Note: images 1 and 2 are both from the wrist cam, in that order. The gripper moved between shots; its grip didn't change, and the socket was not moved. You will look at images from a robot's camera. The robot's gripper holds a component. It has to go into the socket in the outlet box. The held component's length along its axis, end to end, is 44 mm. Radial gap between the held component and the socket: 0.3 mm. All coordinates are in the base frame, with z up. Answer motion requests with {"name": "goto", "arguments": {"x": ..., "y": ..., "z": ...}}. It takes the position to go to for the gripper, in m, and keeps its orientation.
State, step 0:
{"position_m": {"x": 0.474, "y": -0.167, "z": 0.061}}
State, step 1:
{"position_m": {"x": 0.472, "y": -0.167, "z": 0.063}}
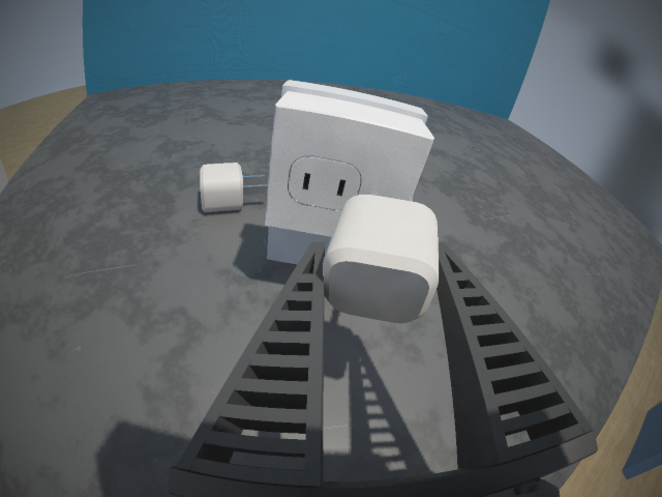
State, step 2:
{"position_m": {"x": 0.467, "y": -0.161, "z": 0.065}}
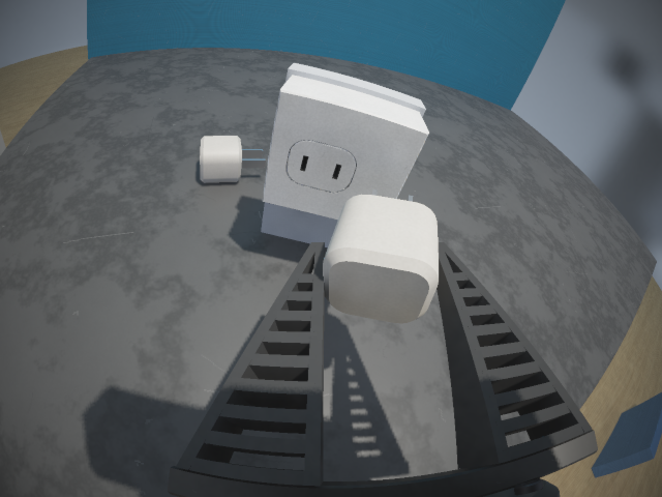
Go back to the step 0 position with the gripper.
{"name": "goto", "arguments": {"x": 0.474, "y": -0.167, "z": 0.061}}
